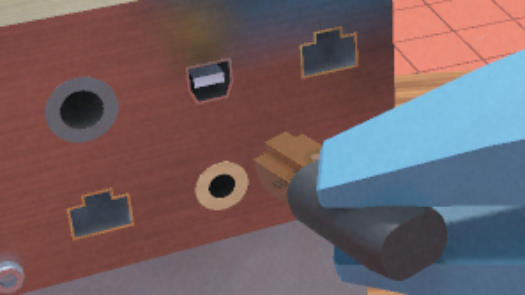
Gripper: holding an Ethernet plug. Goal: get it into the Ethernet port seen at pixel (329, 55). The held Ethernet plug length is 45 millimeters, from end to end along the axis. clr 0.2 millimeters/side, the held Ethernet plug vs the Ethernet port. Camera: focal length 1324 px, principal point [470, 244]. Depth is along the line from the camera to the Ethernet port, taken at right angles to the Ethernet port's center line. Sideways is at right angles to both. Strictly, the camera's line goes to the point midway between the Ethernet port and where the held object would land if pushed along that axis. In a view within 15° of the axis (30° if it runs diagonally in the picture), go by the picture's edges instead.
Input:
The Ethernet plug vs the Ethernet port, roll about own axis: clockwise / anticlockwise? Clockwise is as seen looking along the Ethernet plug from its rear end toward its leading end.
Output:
Anticlockwise
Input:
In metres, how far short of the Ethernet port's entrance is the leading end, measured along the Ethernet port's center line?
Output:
0.024 m
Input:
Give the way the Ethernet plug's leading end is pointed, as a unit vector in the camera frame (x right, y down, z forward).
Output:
[-0.61, -0.37, 0.70]
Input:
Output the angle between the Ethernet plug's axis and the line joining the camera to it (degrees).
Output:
37
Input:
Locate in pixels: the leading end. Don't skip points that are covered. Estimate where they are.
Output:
[281, 160]
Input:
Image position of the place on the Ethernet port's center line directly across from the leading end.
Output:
[375, 104]
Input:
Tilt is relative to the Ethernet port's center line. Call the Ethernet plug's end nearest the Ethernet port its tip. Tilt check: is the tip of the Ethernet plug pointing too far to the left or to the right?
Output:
left
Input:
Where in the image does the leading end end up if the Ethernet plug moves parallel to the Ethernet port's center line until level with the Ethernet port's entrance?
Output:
[240, 106]
